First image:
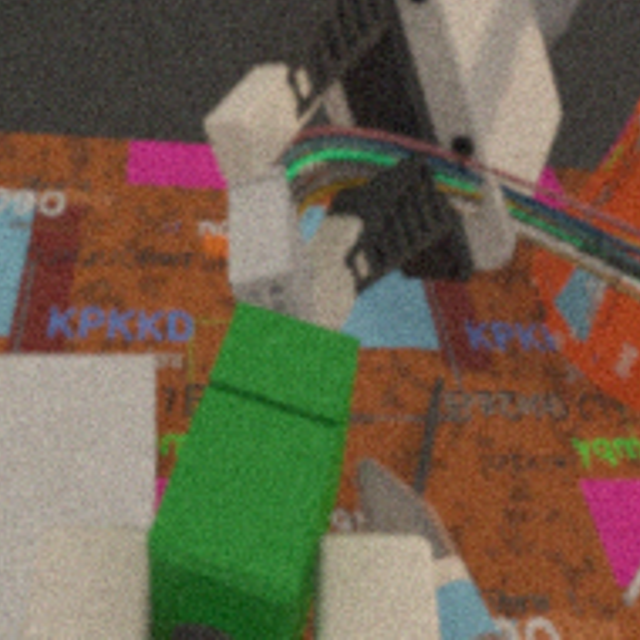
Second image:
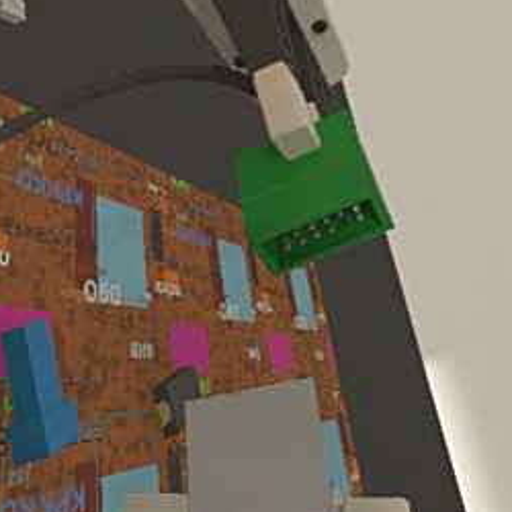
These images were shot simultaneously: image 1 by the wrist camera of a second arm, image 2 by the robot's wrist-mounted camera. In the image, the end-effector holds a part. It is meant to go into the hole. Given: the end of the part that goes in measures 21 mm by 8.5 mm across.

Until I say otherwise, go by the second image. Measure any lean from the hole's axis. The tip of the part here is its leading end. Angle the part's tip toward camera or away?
away

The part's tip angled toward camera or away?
toward

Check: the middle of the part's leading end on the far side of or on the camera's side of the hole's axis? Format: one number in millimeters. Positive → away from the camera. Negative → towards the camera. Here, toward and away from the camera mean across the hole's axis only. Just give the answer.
+12

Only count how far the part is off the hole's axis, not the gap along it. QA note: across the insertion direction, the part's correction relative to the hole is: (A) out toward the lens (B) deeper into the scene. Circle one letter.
A

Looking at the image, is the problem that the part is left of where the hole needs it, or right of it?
It's left of it.

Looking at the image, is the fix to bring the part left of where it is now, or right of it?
The fix is to bring it right.

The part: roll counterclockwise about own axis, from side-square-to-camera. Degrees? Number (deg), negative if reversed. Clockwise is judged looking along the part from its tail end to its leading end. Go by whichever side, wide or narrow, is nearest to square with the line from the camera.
+5

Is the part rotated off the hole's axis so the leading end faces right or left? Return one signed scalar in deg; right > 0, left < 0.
+2

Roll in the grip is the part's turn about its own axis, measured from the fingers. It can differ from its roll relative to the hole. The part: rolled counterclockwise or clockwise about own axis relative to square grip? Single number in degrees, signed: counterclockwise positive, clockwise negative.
+4

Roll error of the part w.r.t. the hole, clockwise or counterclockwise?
Clockwise
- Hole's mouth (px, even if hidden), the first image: (292, 391)
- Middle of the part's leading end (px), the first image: (277, 332)
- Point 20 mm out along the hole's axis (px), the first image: (337, 244)
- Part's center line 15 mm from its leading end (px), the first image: (272, 250)
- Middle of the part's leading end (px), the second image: (252, 391)
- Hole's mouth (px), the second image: (323, 235)
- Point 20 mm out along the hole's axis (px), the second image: (349, 334)
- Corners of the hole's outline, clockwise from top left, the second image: (260, 243), (369, 197), (383, 227), (279, 269)
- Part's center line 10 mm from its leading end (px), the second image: (259, 461)
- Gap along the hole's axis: 19 mm
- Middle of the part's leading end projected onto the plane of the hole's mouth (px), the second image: (241, 293)
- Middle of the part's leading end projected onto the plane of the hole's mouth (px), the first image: (229, 473)
